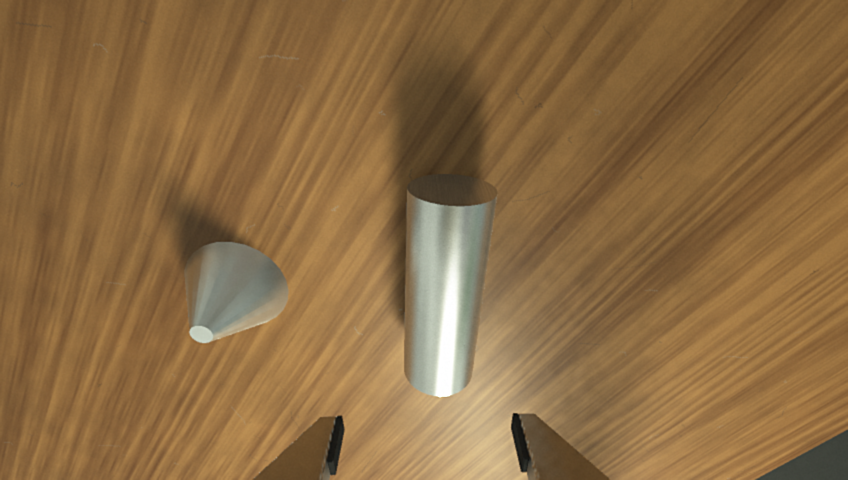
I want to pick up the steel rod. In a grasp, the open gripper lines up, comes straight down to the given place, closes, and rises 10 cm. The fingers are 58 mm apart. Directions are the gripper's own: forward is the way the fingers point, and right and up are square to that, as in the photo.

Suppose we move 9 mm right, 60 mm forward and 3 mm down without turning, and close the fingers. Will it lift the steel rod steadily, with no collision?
No
